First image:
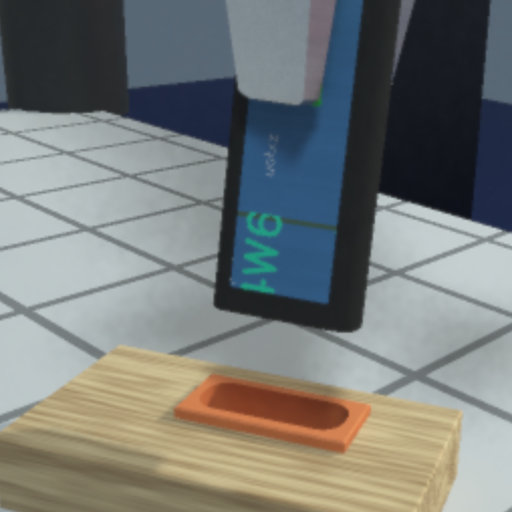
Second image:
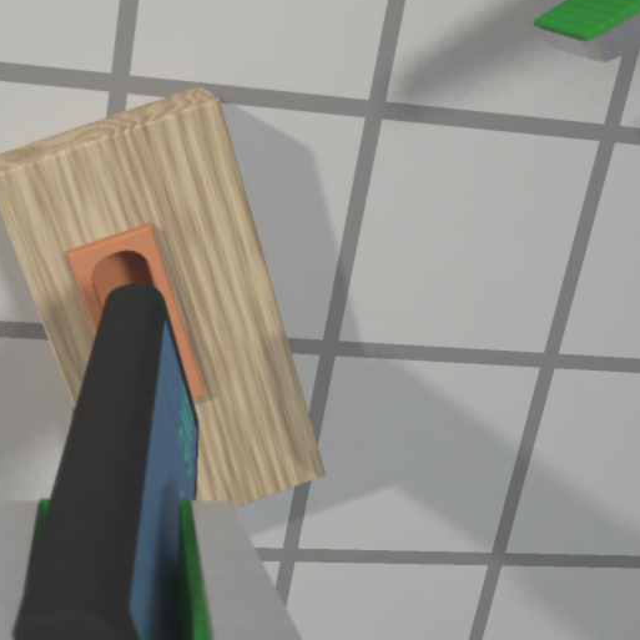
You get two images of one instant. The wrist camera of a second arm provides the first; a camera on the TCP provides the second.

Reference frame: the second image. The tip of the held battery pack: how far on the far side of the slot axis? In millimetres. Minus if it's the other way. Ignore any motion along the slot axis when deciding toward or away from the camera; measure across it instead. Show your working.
The second image: leading end at (152, 364), slot at (139, 328)
The first image: leading end at (286, 317), slot at (273, 405)
Let g be the gap along the axis, d the offset away from the second image's camera, and s the offset to the right in the second image
s ≈ 0.1 mm
In the second image it looks 6.2 mm out along the axis: 0.43 g + 0.9 d = 6.2
In the first image it looks 16.5 mm out along the axis: 0.87 g + 0.19 d - 0.46 s = 16.5
Solving: g = 19.6 mm, d = -2.5 mm
Answer: -2.5
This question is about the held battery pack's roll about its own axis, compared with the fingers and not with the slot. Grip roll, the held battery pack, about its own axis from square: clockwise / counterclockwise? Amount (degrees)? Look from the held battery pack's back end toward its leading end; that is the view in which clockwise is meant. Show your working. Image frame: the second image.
Across its leading end, its midline runs from (126, 369) to (179, 360)
Square in the fingers, that would run from (125, 363) to (179, 366)
So it's rolled about 15° counterclockwise
Answer: Counterclockwise, 15°
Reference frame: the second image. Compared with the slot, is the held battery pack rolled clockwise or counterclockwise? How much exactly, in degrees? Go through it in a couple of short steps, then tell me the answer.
Across its leading end, its midline runs from (126, 369) to (179, 360)
Matched to the slot, that would run from (127, 370) to (178, 359)
So it's rolled about 2° clockwise
Answer: Clockwise, 2°
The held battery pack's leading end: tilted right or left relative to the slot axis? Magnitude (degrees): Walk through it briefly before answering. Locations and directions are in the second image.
Leading end at (152, 364)
50 mm back along its center line: (118, 615)
If it were straight, that would be at (232, 587)
The difference has a component of 118.2 px left
At about 9.75 px/mm, that's 118.2 / 9.75 = 12.1 mm
Its back end leans asin(12.1 / 50) = 14° that way, so its leading end points right
Answer: Right, 14°
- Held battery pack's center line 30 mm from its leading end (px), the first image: (303, 160)
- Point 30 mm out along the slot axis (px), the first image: (273, 265)
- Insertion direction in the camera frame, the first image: [-0.05, 0.93, 0.37]
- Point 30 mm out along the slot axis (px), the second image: (169, 411)
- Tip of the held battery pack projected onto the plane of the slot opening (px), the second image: (135, 315)
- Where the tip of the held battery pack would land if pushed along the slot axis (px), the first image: (285, 407)
